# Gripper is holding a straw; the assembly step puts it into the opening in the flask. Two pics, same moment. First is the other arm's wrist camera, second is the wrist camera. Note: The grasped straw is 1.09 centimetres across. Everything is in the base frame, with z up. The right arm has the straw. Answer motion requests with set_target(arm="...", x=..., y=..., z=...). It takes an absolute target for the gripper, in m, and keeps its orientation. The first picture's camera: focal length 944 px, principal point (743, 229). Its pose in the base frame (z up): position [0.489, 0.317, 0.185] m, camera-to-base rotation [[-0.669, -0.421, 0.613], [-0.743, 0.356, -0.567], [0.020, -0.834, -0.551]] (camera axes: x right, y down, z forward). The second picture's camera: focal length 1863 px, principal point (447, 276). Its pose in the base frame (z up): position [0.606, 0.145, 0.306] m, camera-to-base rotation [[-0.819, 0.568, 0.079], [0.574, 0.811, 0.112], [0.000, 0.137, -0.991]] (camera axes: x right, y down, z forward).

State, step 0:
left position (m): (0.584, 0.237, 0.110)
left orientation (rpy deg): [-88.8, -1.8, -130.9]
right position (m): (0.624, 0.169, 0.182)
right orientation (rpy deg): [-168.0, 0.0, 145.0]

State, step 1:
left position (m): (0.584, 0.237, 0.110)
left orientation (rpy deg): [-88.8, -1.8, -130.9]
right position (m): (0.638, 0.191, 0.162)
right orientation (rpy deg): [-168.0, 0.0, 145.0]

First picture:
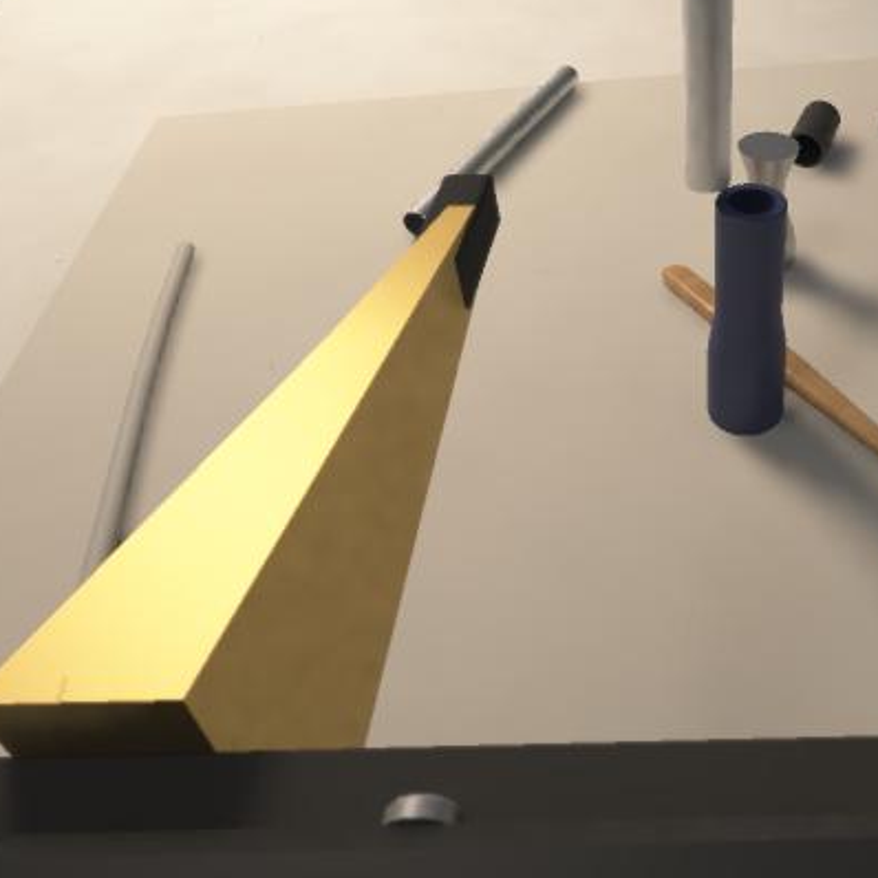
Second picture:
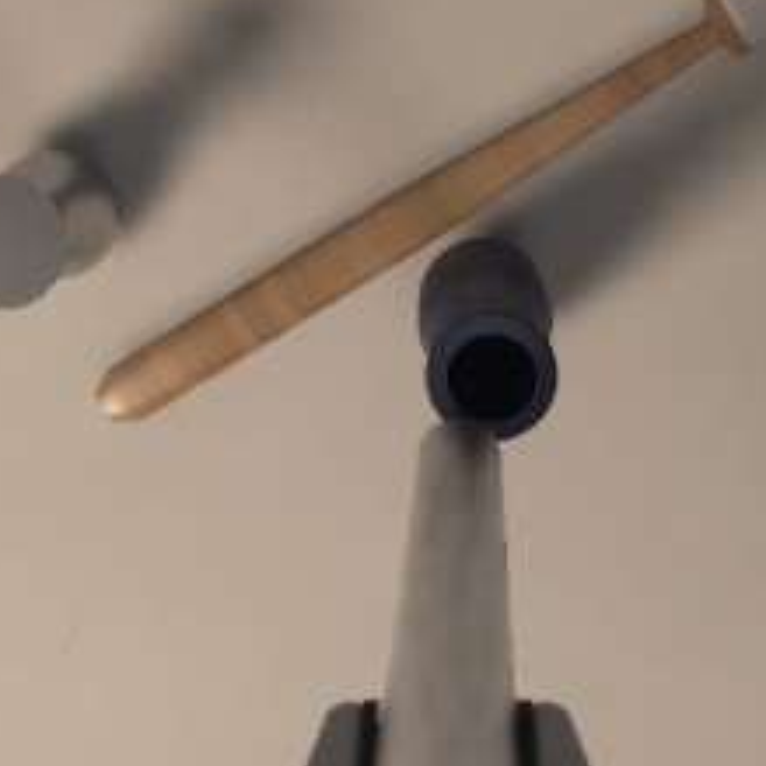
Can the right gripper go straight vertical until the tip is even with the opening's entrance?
set_target(arm="right", x=0.638, y=0.191, z=0.159)
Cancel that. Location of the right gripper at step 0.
(0.624, 0.169, 0.182)
